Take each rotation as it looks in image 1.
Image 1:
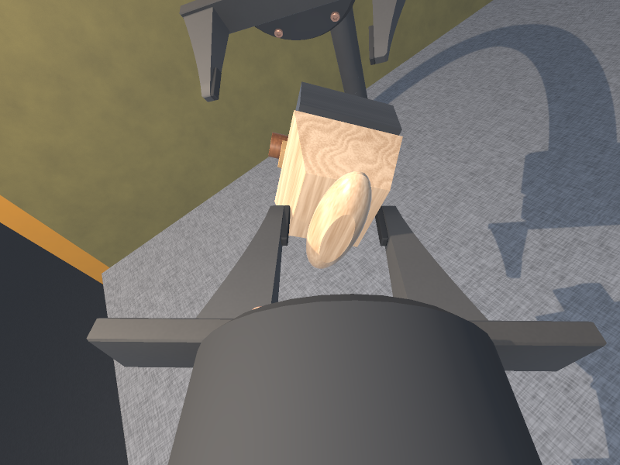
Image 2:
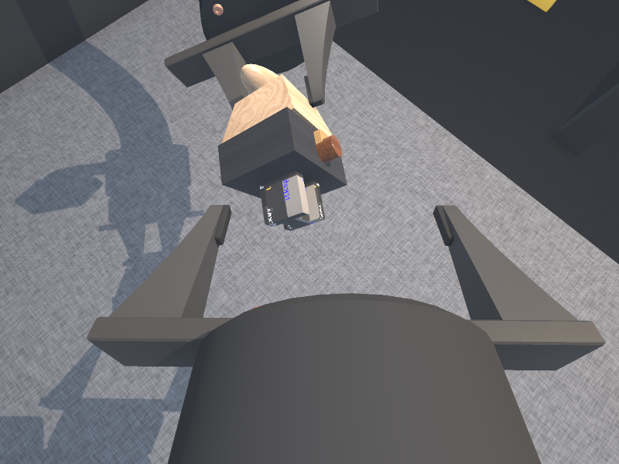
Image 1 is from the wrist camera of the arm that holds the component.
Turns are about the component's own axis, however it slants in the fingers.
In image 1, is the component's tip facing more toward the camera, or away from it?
away
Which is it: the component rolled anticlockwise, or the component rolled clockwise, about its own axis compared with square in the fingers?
clockwise
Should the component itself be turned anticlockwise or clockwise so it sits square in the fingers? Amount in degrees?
anticlockwise, 14°
